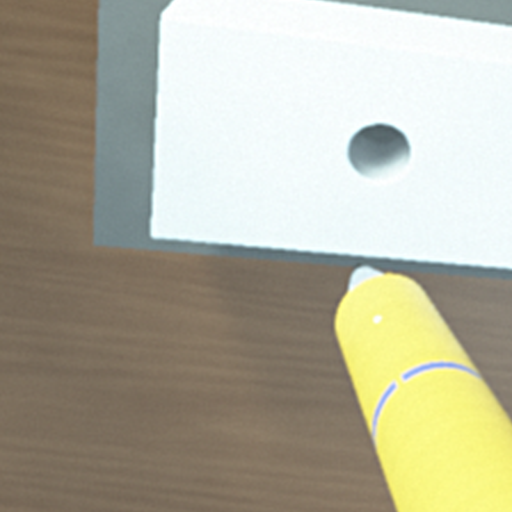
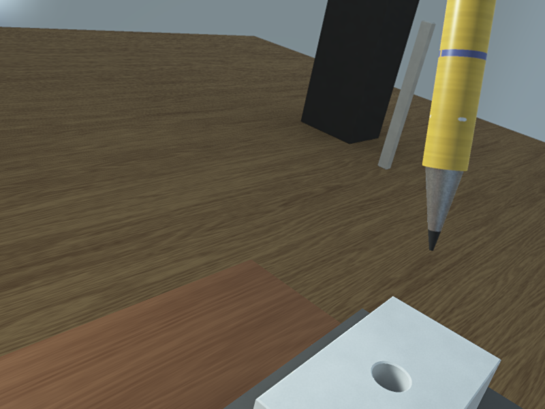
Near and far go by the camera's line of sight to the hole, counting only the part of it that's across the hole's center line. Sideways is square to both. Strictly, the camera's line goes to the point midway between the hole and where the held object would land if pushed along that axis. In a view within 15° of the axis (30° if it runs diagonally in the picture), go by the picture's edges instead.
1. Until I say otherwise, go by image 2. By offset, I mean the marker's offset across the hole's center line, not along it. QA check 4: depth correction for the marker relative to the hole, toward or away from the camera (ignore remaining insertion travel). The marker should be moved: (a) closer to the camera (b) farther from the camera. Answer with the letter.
b

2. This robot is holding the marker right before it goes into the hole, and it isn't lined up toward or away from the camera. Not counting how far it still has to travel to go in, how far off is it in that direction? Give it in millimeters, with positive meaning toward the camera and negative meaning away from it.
+3.0 mm

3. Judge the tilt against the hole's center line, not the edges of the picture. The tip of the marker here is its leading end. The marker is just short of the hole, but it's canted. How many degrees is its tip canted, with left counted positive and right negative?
-11°

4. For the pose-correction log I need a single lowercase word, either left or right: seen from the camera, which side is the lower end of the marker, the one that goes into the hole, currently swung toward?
right

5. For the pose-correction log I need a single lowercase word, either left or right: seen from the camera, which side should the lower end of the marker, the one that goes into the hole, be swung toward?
left

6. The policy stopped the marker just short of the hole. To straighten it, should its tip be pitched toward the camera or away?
Its tip should be pitched away from the camera.

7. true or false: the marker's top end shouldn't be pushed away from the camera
true

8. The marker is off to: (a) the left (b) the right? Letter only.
a

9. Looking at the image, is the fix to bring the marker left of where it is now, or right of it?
The fix is to bring it right.

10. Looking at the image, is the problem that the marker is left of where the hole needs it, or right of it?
It's left of it.
